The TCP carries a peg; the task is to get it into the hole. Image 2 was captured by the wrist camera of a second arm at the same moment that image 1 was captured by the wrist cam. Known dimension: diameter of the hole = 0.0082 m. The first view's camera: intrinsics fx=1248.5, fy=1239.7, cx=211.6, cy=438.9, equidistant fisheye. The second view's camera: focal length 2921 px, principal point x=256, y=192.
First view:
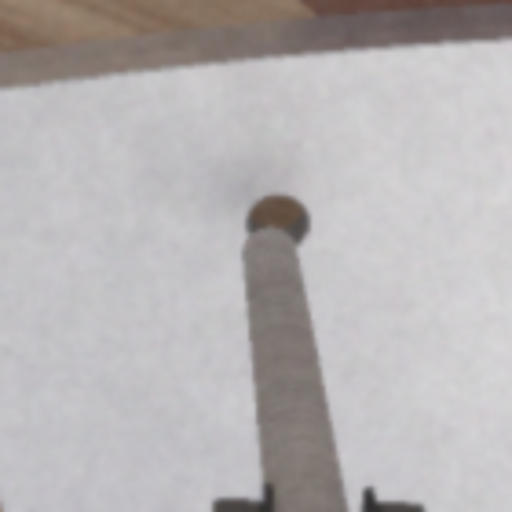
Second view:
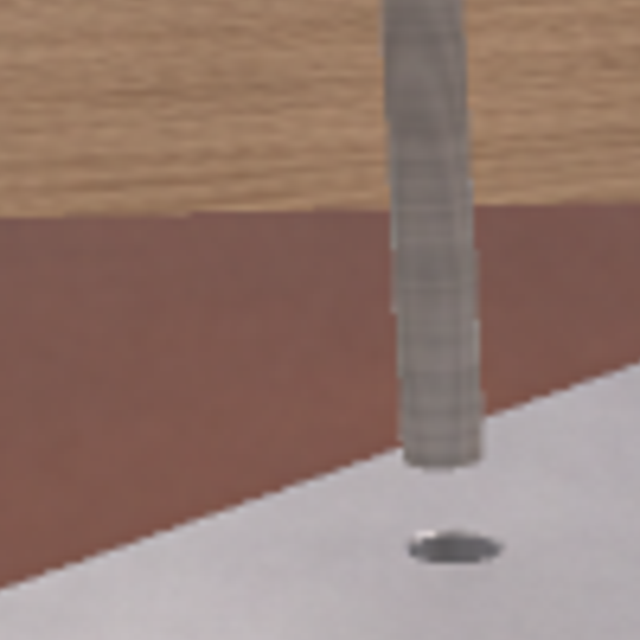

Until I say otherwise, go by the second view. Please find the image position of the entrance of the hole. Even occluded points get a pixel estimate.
x=455, y=546
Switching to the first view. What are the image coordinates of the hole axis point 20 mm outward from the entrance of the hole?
x=284, y=289
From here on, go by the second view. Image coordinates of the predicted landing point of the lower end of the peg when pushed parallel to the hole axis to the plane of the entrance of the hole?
x=446, y=551
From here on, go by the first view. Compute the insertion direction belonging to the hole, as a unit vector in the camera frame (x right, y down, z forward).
[0.01, -0.54, 0.84]
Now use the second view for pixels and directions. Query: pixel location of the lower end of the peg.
x=443, y=458
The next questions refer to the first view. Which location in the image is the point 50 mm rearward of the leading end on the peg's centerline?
x=298, y=456
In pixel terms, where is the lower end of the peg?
x=269, y=253
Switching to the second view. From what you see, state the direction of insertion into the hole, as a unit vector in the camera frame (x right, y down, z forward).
[0.05, 0.97, 0.23]
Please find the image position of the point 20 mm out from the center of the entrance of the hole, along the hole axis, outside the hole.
x=448, y=325
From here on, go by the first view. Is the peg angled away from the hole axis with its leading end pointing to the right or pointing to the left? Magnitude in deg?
Left, 1°
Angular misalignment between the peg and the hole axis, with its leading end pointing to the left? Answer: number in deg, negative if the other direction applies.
1
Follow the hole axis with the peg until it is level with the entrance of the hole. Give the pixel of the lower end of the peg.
x=267, y=227
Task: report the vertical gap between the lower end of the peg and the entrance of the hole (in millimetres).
9 mm
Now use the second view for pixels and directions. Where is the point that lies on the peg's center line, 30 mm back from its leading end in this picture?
x=427, y=114
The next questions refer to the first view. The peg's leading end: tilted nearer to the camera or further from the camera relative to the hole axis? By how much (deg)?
Further, 2°
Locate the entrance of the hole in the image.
x=277, y=224
